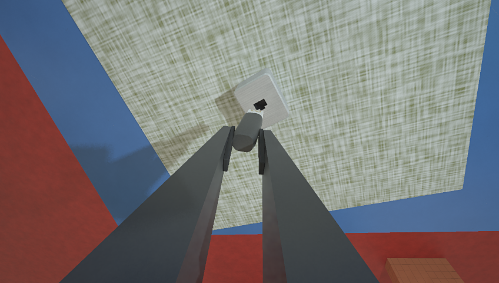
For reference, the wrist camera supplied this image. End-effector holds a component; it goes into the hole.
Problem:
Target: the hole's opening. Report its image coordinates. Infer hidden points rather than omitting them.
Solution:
(260, 104)
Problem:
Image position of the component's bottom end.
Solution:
(255, 114)
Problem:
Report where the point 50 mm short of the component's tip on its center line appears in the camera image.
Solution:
(242, 143)
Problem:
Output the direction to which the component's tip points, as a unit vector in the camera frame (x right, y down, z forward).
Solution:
[0.18, -0.45, 0.87]
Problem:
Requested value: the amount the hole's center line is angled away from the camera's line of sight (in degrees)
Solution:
18°
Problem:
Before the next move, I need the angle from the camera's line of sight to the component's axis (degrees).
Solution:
21°
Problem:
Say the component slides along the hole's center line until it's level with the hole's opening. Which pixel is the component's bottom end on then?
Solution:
(258, 99)
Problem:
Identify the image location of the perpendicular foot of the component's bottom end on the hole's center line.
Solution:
(258, 119)
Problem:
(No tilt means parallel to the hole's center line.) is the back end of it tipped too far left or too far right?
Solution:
left
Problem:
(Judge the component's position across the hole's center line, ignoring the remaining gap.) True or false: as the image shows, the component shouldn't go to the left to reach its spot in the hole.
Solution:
True
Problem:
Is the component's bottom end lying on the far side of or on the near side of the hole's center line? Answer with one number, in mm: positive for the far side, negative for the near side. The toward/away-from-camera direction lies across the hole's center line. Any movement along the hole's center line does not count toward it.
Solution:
-4.3
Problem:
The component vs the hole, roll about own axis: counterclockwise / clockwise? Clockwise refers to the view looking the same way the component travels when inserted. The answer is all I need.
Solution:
Clockwise
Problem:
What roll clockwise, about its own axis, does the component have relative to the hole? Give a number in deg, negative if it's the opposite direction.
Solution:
35
